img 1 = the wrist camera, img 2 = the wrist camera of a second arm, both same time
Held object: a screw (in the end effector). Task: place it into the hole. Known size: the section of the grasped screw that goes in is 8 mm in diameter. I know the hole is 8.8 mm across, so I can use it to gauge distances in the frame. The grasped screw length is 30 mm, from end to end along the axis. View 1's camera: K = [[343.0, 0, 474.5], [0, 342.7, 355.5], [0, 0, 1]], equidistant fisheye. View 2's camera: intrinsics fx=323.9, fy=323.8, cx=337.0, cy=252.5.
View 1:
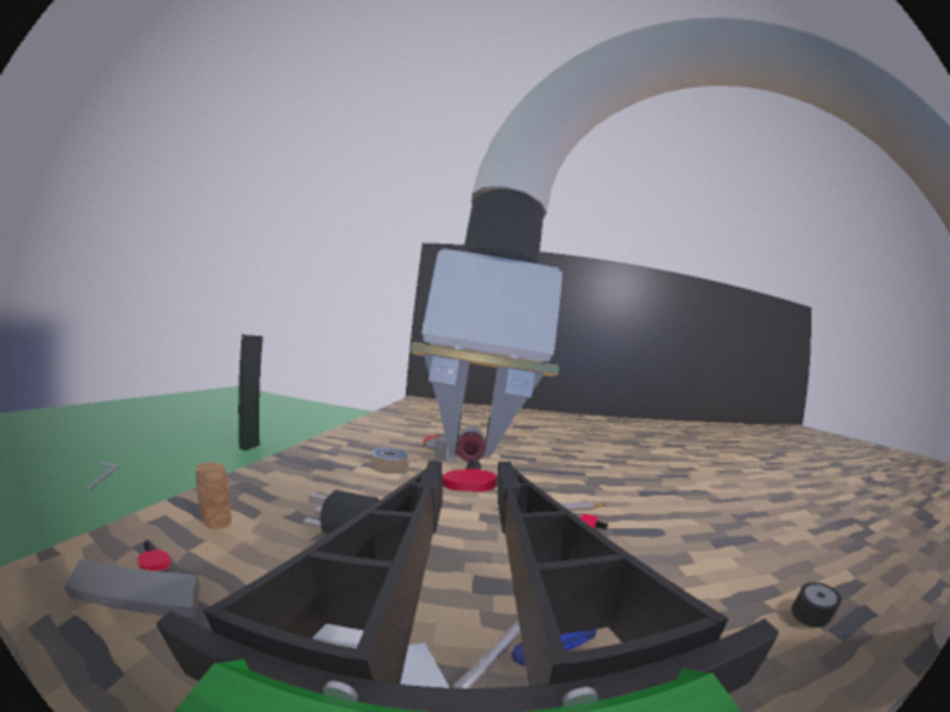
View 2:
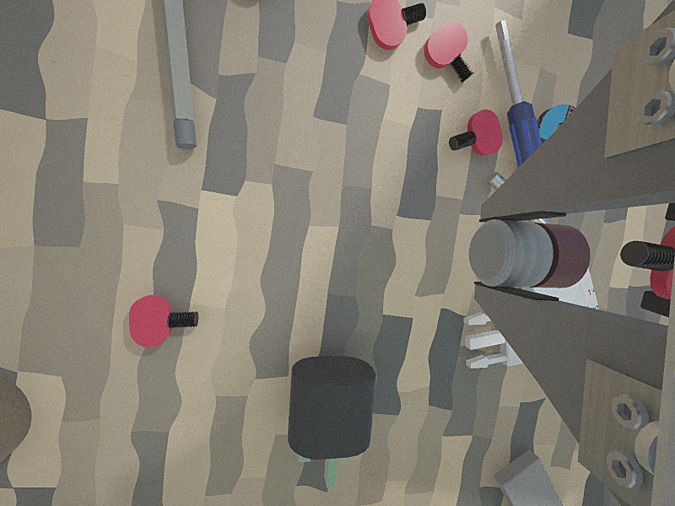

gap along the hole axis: 27.2 mm
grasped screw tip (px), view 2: (633, 253)

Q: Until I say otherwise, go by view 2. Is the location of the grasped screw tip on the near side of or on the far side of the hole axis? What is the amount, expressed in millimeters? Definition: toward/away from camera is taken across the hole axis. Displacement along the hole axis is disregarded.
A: 0.7 mm to the far side

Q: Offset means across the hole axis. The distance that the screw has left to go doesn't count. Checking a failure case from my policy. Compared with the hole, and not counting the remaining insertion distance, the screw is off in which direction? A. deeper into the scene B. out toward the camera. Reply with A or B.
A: A
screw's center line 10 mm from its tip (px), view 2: (658, 257)
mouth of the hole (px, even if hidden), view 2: (560, 256)
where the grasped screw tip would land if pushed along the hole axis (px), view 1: (474, 450)
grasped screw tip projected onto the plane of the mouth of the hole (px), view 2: (558, 248)

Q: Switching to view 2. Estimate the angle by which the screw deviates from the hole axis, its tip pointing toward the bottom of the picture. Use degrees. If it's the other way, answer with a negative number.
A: -5.1

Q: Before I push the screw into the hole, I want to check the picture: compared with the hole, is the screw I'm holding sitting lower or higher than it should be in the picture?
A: higher
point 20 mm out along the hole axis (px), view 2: (616, 259)
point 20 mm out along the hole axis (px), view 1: (470, 459)
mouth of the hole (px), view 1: (471, 449)
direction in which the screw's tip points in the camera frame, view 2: [-0.97, -0.13, -0.21]
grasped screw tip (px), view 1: (474, 466)
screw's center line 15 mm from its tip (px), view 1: (471, 475)
